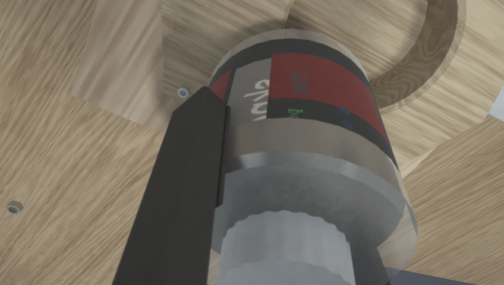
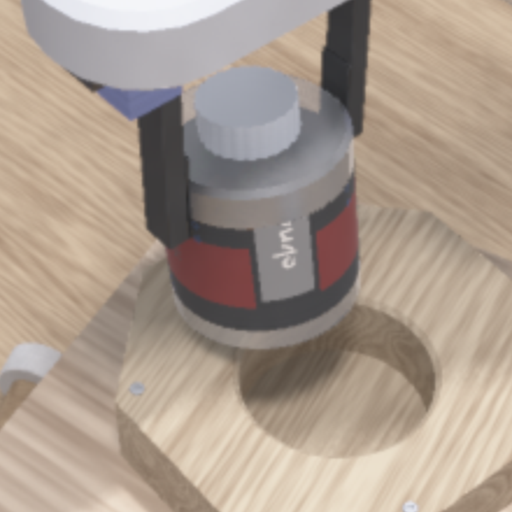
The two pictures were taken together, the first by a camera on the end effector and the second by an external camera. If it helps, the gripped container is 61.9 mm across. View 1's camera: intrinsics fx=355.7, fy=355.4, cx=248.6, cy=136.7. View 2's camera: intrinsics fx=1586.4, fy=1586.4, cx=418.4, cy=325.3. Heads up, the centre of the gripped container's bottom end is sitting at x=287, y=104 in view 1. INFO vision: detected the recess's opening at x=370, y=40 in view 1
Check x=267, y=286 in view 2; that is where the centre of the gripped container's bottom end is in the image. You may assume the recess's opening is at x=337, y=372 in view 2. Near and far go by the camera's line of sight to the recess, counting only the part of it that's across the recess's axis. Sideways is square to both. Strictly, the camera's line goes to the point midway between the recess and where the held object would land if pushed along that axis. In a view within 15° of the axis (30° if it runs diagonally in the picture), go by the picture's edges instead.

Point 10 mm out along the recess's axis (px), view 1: x=378, y=49
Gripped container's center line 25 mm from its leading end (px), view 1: x=286, y=145
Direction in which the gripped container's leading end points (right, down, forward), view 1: [0.09, -0.62, 0.78]
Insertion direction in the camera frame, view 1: [0.00, -0.55, 0.83]
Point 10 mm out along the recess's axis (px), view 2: x=338, y=353
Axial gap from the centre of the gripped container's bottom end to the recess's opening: 8 mm
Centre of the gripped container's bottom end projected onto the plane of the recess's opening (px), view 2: x=267, y=301
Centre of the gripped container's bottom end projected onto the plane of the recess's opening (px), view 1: x=285, y=95

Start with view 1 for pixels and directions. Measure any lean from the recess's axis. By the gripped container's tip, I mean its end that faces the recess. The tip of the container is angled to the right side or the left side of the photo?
It is angled to the right side.

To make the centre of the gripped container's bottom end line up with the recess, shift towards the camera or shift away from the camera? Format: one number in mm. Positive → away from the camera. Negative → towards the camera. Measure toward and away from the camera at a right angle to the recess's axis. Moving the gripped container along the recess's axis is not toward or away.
-5

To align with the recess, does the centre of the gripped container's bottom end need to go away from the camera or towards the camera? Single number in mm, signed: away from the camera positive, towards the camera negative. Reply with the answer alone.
-5

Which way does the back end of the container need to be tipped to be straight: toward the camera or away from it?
The back end needs to be tipped toward the camera.
